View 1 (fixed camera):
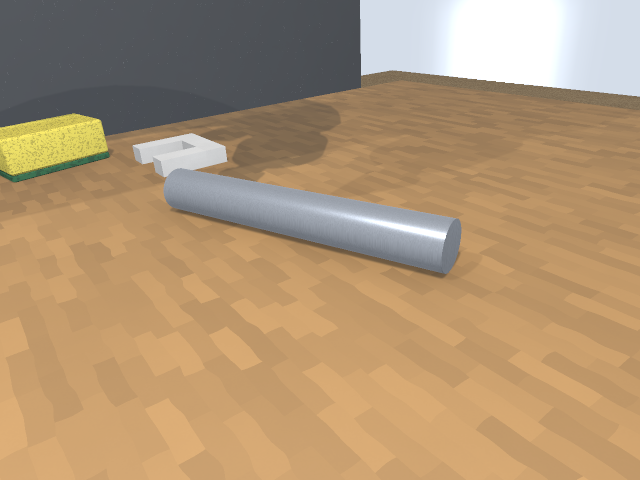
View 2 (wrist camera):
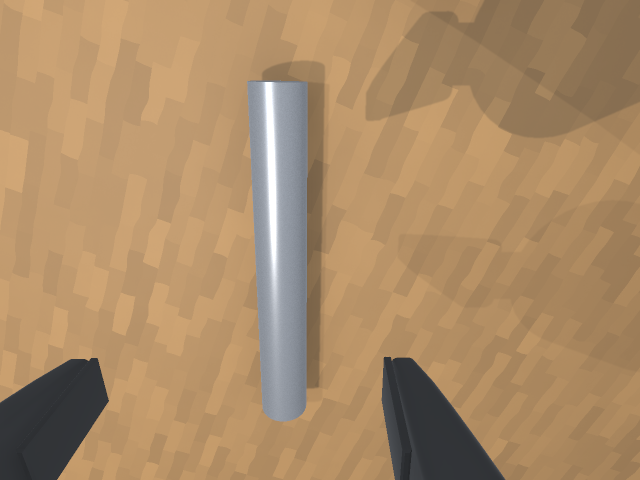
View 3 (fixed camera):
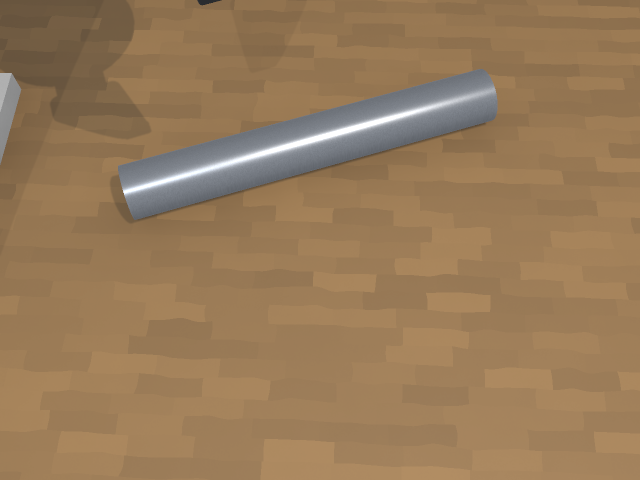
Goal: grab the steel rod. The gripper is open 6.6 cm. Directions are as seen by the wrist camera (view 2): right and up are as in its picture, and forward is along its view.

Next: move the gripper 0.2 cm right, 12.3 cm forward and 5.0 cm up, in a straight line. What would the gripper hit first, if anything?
Nothing
